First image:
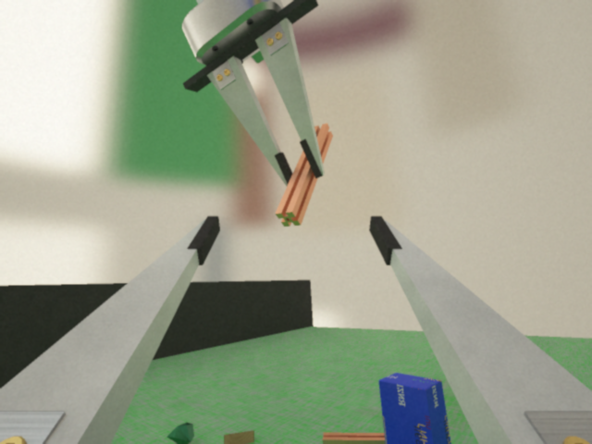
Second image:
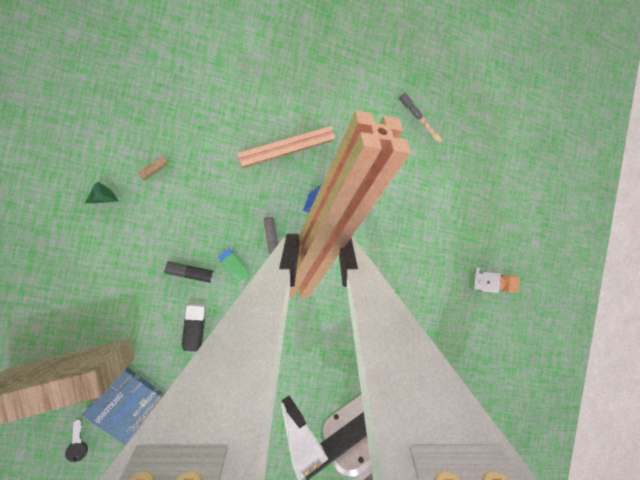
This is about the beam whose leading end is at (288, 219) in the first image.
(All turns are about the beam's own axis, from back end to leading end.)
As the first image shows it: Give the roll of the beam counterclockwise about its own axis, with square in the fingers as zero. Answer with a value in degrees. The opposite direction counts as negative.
-6
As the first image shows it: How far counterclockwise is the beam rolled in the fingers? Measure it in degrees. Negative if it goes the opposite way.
-6
